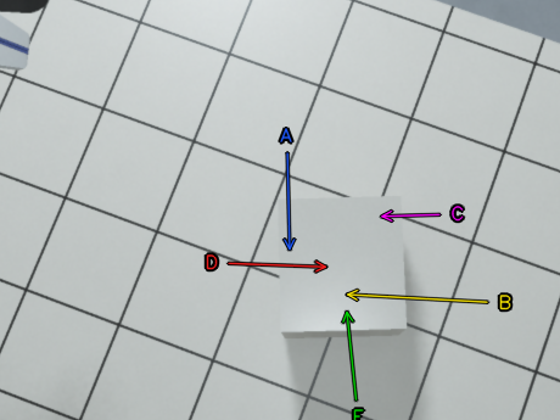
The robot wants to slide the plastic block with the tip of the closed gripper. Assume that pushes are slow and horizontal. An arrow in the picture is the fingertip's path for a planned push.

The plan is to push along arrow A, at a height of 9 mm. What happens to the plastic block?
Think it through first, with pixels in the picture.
The push goes from (287, 152) to (289, 249).
In the picture, it goes mostly down.
The center of mass is at (340, 270).
The push's line passes left of the center of mass.
Pushing down, left of the center of mass, turns it counterclockwise.
Answer: It slides, and turns counterclockwise by about 25° (seen from above).
